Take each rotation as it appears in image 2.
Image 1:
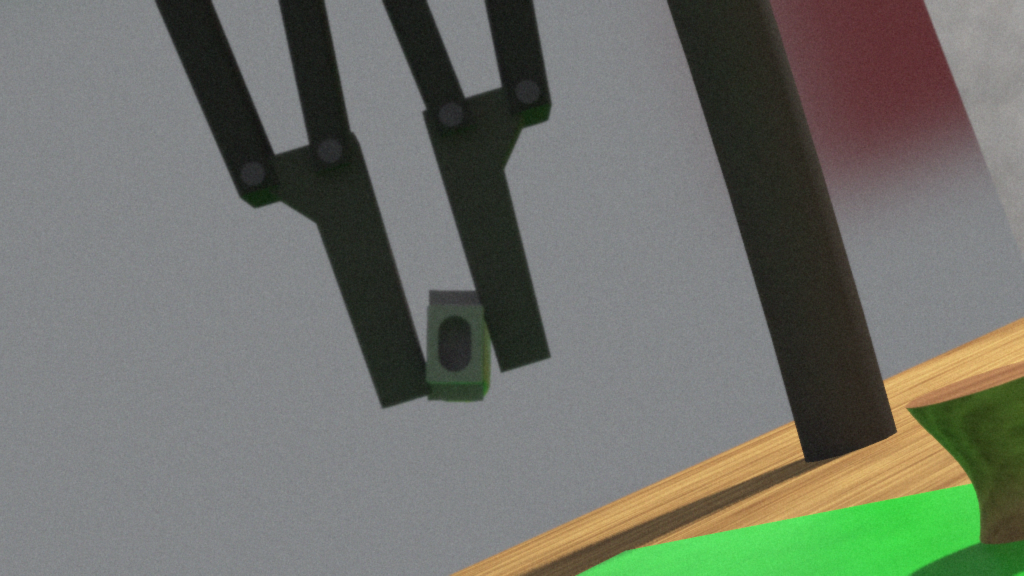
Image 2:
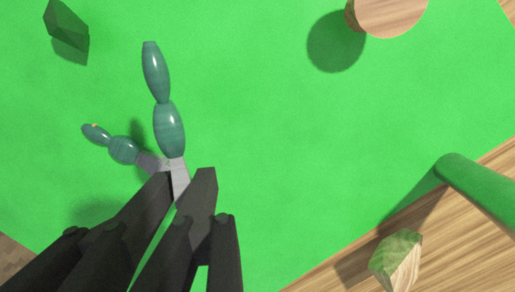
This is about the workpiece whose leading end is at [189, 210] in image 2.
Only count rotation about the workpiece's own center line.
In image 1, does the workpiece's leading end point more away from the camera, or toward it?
toward

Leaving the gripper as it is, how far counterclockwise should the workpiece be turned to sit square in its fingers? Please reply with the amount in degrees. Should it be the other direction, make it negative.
-17.6

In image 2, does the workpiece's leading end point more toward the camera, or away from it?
away
